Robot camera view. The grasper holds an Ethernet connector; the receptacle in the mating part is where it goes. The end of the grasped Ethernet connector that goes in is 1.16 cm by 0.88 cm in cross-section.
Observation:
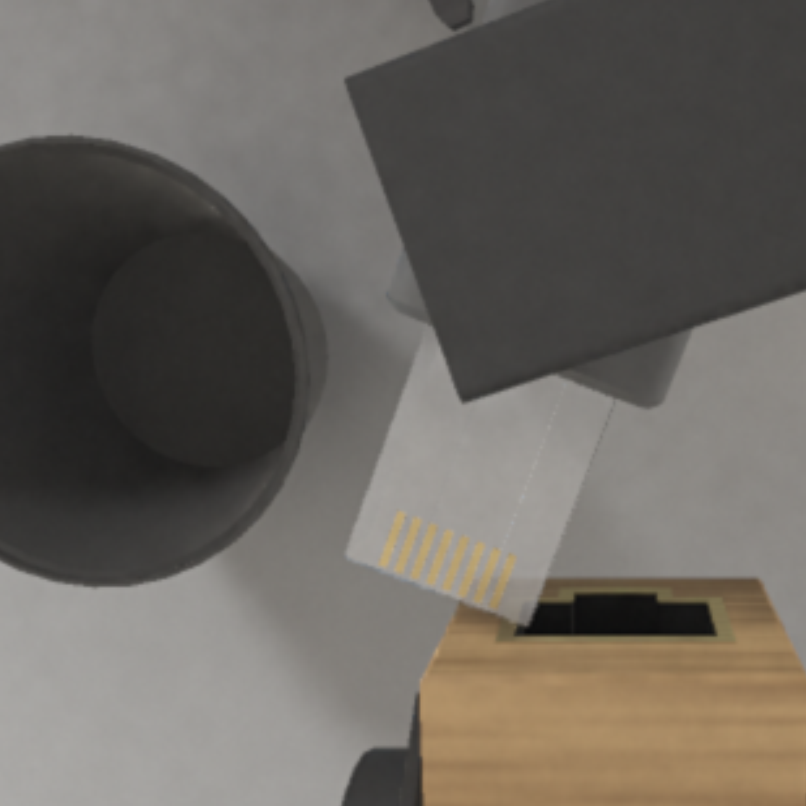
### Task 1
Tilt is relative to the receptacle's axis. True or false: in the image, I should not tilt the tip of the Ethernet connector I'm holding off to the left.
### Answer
True
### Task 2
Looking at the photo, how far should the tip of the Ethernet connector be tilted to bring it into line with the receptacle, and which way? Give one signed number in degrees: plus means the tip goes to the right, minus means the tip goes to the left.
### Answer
21°
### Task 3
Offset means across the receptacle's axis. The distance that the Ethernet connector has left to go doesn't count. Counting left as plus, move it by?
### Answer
-10.7 mm
